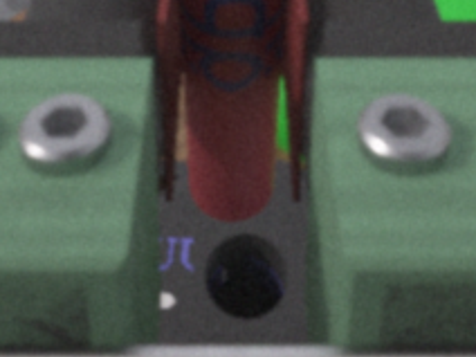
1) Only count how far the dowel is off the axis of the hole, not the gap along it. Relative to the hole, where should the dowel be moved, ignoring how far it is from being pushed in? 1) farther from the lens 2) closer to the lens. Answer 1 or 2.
2

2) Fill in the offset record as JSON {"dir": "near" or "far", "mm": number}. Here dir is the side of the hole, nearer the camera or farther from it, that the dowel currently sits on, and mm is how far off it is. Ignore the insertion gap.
{"dir": "far", "mm": 5}

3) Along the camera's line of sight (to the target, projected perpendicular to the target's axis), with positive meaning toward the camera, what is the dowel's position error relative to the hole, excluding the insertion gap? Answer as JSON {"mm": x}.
{"mm": -5}

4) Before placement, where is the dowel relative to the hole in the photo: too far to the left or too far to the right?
It's too far to the left.
